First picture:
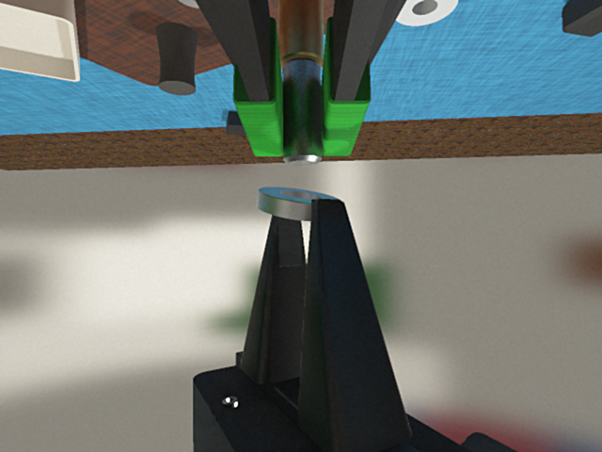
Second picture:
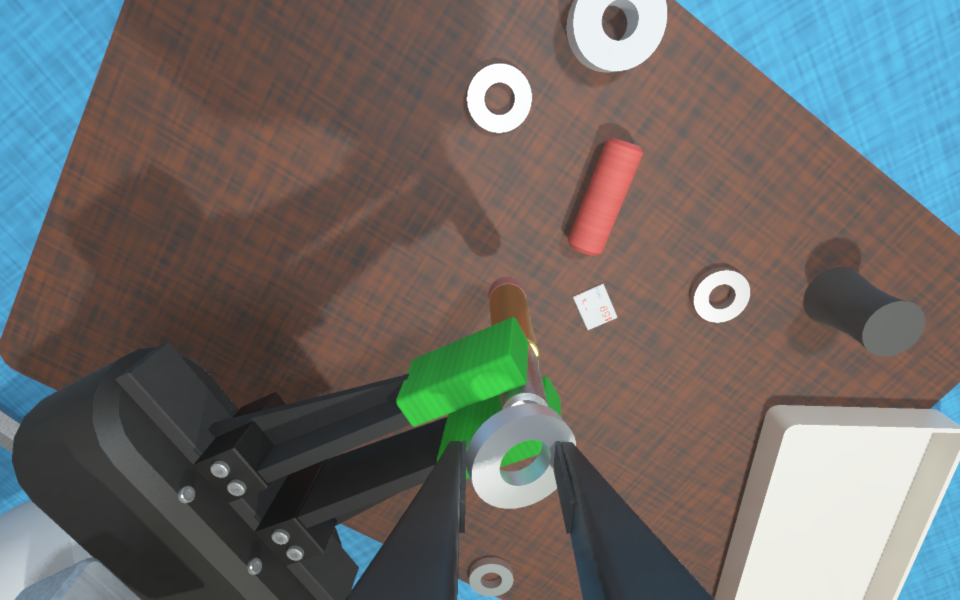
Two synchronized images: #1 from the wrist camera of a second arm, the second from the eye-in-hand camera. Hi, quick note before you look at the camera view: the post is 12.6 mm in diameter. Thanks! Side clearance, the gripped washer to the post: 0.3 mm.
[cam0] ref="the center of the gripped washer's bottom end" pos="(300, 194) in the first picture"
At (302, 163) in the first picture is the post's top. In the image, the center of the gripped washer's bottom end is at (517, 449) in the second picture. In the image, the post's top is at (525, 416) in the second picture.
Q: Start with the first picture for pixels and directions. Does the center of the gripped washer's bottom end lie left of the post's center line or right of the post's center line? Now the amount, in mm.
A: Left, 0.8 mm

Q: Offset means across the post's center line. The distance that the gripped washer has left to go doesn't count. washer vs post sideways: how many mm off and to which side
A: 0.8 mm, left

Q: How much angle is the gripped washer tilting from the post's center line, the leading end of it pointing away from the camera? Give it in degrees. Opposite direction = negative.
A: -15.1

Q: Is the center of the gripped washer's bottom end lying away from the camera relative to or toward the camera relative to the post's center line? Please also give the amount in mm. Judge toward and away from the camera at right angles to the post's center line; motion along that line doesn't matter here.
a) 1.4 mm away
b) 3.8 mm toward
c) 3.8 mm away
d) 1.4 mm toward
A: b

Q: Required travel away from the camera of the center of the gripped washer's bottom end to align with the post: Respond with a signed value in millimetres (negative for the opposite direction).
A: +3.8
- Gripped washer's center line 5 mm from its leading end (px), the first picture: (298, 210)
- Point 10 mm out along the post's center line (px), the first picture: (303, 194)
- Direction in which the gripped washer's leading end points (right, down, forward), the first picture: [0.14, -0.96, -0.23]
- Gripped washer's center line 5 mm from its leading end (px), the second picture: (525, 462)
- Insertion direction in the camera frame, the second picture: [-0.01, -0.37, 0.93]
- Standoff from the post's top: 10.7 mm
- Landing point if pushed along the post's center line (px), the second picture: (514, 424)
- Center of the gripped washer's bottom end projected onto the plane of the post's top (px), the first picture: (300, 161)

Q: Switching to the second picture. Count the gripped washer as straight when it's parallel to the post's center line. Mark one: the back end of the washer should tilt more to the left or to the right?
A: left

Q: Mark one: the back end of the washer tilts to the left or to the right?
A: right
